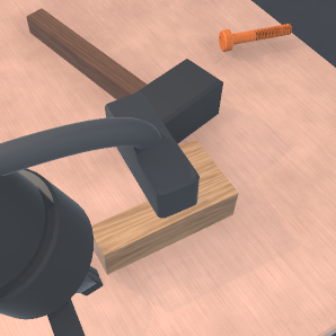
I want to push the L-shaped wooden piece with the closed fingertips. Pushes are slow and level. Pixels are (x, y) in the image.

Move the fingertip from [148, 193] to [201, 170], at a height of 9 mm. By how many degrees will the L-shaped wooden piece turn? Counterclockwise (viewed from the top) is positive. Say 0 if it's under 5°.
-16
